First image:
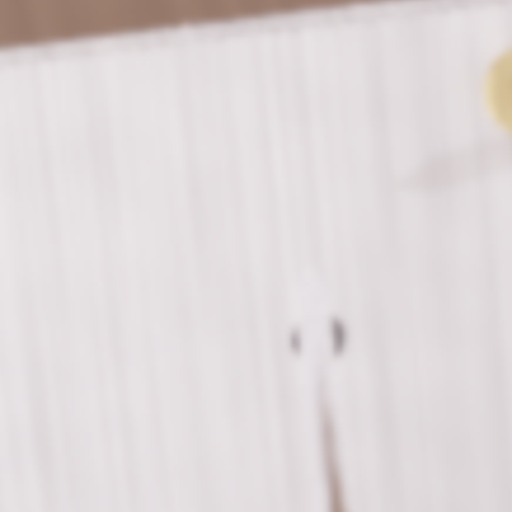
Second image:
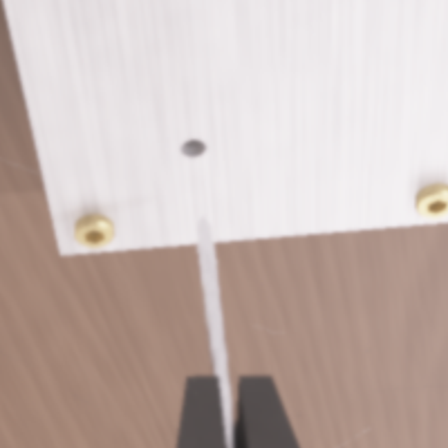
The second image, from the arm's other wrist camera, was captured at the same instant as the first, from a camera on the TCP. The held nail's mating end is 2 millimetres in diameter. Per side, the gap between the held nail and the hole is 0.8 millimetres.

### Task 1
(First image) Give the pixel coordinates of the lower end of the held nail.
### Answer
x=308, y=270

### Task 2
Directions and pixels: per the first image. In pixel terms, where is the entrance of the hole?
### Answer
x=318, y=339

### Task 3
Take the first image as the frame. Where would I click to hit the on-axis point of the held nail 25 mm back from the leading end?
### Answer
x=332, y=481

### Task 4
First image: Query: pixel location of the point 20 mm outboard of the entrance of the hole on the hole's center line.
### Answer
x=338, y=384

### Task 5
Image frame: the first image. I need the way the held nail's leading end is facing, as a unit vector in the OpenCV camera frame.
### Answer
[0.00, -0.61, 0.79]

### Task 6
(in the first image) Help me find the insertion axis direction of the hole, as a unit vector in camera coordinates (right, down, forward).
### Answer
[0.01, -0.27, 0.96]

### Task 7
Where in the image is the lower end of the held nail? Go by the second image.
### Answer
x=202, y=216

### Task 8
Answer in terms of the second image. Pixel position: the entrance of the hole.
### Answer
x=193, y=148

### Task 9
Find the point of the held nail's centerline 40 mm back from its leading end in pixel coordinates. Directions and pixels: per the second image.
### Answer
x=222, y=388

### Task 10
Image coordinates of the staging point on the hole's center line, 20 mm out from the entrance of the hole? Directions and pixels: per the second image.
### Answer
x=200, y=269

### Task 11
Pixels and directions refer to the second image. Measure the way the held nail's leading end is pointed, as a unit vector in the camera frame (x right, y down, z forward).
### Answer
[0.00, -0.61, 0.79]

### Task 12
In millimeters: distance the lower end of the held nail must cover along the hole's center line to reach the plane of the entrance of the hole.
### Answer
7.1 mm

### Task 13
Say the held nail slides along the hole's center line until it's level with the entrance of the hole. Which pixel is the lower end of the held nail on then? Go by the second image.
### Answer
x=200, y=175

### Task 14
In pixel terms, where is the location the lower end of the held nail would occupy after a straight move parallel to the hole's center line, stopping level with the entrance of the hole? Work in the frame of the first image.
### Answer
x=302, y=258

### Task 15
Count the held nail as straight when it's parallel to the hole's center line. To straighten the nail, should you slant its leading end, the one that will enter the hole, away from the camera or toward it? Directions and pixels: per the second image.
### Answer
toward

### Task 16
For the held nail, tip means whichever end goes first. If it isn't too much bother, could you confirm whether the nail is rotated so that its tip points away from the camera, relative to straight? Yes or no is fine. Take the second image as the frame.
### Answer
Yes

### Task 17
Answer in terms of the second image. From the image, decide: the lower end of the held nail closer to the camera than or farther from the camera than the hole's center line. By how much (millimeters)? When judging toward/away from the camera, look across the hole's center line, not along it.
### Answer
farther, 5.3 mm

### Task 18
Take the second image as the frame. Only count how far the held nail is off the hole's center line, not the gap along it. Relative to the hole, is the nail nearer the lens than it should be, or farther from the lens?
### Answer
Farther

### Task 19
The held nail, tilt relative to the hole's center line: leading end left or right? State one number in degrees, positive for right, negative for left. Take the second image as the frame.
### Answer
-1

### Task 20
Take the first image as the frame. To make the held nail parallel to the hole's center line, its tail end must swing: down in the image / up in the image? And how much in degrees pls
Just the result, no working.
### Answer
up, 22°

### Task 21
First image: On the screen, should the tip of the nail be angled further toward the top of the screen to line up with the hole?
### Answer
No
